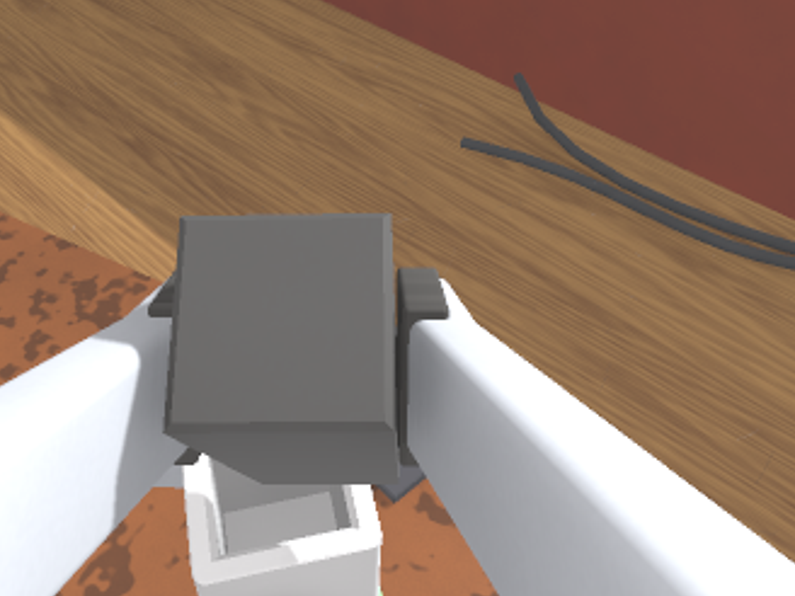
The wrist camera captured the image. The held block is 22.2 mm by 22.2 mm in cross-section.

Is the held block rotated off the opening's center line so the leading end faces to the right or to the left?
right

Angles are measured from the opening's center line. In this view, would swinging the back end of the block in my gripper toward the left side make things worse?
Yes

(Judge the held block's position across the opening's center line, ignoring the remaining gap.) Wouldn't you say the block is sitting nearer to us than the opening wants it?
No

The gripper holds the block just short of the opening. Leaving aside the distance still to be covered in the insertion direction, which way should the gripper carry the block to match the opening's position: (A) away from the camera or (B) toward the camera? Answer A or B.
B

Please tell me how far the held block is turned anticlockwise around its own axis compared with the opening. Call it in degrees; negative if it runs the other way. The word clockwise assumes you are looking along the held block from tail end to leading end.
-12.8

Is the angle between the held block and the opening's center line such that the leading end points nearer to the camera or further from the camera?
further

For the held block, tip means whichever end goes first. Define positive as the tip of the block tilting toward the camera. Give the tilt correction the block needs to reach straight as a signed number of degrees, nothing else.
21.4
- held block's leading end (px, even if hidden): (331, 415)
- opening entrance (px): (275, 476)
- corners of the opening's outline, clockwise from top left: (204, 431), (326, 408), (351, 524), (218, 552)
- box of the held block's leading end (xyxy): [269, 355, 393, 479]
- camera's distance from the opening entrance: 17.3 cm
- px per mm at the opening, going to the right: 5.6
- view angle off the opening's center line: 26.6°

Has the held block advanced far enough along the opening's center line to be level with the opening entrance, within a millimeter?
no
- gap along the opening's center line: 16 mm
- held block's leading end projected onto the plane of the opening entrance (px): (333, 460)
